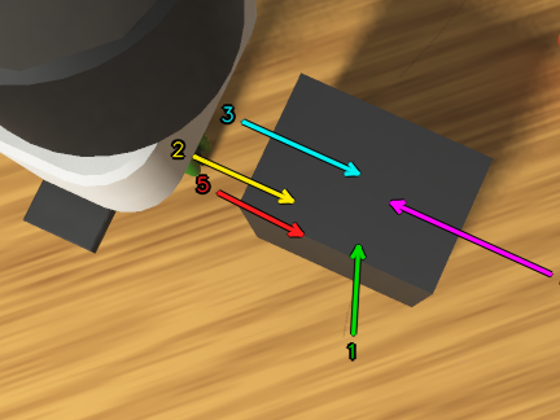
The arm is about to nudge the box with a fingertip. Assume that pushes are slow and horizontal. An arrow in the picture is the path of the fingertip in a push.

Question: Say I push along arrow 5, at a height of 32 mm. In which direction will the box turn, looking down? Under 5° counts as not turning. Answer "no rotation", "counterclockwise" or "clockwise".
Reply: counterclockwise
